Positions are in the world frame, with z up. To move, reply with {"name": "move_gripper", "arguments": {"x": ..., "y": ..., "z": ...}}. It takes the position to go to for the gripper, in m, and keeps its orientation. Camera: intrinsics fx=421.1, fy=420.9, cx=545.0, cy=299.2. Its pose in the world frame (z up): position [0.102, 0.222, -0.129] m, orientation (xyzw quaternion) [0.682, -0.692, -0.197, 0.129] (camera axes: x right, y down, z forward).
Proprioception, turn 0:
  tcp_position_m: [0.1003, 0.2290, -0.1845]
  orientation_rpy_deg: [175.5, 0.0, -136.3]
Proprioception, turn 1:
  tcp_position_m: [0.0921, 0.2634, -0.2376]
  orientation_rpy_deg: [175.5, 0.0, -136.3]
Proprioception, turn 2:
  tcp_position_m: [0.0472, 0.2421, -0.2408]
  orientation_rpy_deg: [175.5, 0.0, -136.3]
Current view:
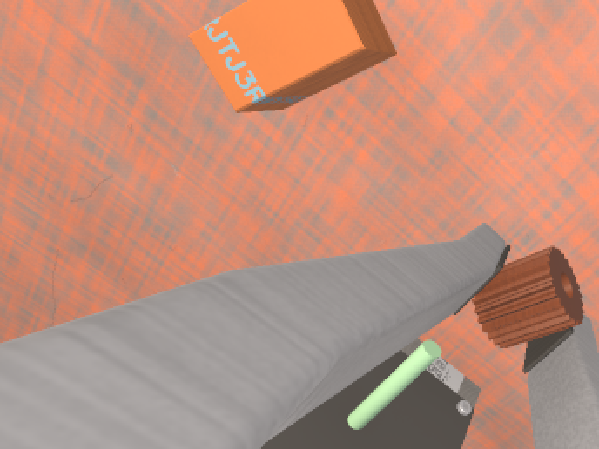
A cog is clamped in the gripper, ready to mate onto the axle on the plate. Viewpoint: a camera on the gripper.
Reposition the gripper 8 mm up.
{"name": "move_gripper", "arguments": {"x": 0.0472, "y": 0.2421, "z": -0.2328}}
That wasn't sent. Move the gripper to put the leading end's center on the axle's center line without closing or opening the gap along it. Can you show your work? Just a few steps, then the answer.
Now at [0.0472, 0.2421, -0.2408]
Move by [0.0033, 0.0031, 0.0000]
x: 0.0472 + 0.0033 = 0.0505
y: 0.2421 + 0.0031 = 0.2452
z: -0.2408 + 0.0000 = -0.2408
Answer: {"name": "move_gripper", "arguments": {"x": 0.0505, "y": 0.2452, "z": -0.2408}}
